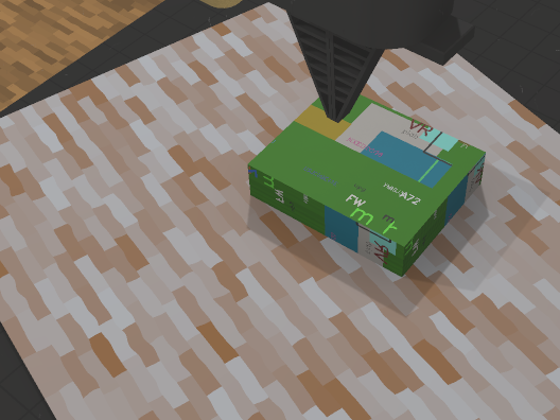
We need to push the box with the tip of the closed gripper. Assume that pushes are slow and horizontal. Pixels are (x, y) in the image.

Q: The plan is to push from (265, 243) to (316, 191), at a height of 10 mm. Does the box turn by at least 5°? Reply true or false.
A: true
